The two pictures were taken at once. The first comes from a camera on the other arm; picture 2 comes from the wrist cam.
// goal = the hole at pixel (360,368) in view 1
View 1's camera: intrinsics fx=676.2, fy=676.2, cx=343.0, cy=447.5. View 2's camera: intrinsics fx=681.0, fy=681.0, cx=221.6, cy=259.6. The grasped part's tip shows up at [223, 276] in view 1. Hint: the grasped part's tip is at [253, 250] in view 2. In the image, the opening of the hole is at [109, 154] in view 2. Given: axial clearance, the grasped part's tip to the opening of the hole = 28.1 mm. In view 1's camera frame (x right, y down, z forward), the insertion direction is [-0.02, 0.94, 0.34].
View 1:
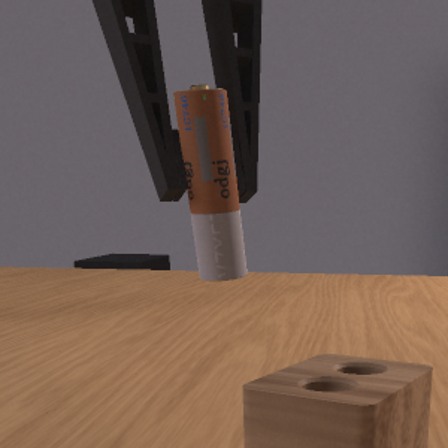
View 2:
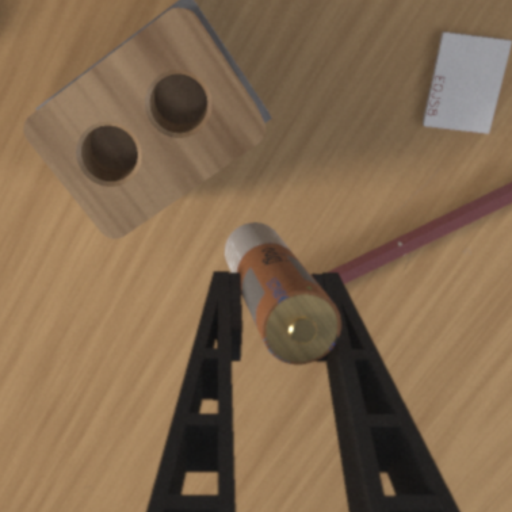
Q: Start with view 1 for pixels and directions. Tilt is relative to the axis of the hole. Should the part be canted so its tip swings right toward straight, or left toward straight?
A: Left
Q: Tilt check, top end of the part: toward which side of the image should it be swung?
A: Right
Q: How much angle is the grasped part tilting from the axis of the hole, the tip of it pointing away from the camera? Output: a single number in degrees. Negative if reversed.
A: 5
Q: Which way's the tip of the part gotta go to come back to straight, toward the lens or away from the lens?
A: Toward
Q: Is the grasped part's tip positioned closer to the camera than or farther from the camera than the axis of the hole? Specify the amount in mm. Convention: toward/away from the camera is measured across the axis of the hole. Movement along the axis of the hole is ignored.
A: closer, 0.5 mm
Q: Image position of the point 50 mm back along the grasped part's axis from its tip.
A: [199, 90]
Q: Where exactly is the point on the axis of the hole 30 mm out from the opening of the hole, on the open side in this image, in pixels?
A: [363, 272]
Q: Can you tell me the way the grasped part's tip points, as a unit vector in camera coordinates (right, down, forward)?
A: [0.05, 0.90, 0.43]
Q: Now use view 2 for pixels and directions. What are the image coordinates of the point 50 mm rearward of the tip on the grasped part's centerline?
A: [302, 329]
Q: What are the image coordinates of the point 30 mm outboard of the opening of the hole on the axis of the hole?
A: [90, 179]
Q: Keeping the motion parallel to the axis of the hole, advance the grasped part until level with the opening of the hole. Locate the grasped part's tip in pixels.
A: [247, 217]
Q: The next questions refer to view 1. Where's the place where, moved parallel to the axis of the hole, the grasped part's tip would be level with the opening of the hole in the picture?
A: [227, 367]
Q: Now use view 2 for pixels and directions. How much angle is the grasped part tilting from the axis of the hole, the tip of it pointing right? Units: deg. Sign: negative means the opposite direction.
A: -7
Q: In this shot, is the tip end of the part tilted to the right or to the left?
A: It's tilted to the left.
